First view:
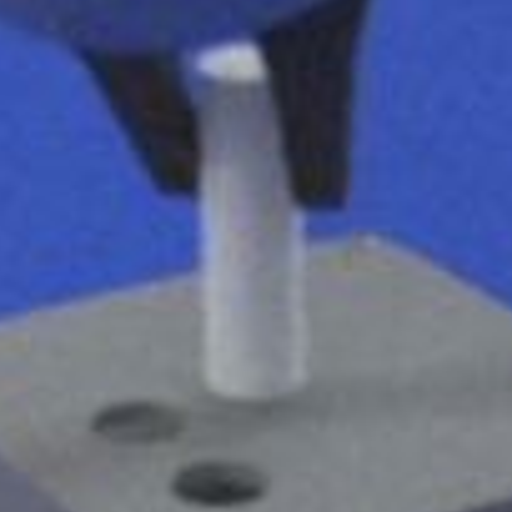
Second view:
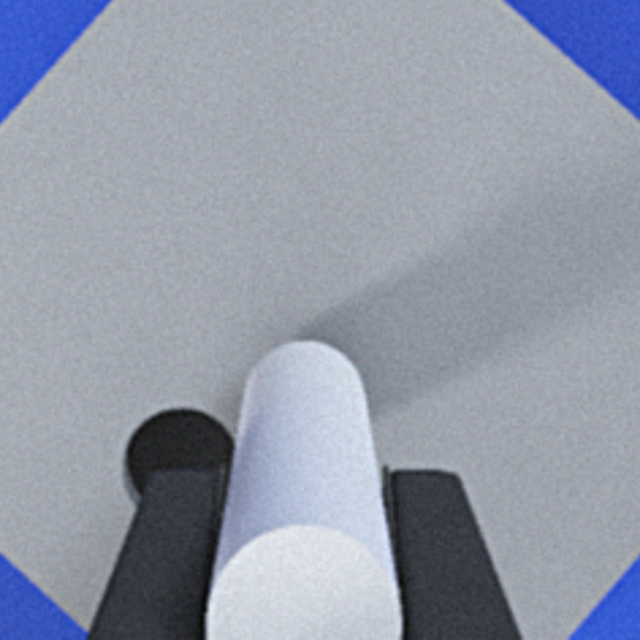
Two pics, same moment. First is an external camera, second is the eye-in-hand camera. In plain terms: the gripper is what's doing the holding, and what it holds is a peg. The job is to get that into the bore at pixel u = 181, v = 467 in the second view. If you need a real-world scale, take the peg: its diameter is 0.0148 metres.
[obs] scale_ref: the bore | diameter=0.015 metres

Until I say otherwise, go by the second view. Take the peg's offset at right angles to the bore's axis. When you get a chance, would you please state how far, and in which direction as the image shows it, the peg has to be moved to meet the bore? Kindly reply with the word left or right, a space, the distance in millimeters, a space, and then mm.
left 13.9 mm

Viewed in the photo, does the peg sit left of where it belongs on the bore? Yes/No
No

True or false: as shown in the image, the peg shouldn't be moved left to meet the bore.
False

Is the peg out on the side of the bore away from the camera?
No
